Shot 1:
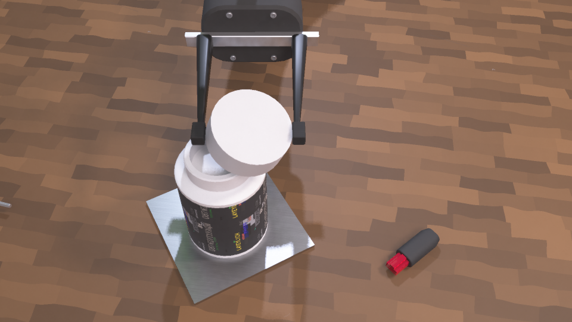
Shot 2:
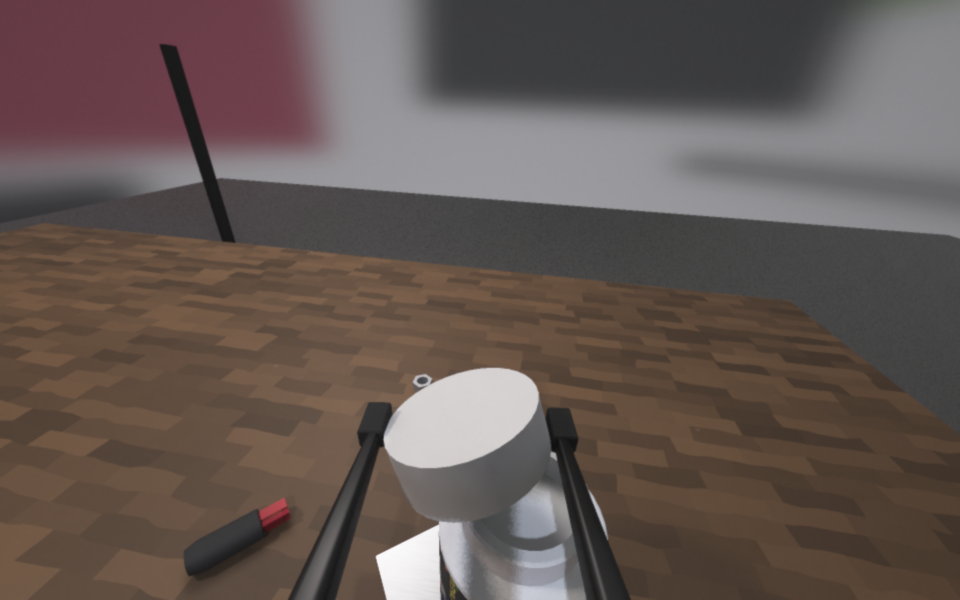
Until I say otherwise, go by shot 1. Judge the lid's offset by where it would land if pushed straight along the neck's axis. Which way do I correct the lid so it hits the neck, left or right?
left
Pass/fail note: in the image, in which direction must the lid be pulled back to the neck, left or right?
Left
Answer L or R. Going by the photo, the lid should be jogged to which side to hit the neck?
L
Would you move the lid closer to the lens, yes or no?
No
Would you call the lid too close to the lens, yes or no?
Yes
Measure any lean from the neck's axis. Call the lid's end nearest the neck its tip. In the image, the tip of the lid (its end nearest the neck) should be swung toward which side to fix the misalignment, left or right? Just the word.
right
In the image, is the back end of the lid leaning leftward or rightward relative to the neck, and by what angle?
Rightward, 15.6°
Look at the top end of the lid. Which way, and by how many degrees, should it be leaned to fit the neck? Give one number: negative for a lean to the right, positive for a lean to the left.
+15.6°
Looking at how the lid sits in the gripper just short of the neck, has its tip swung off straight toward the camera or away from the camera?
Its tip has swung 15.1° away from the camera.
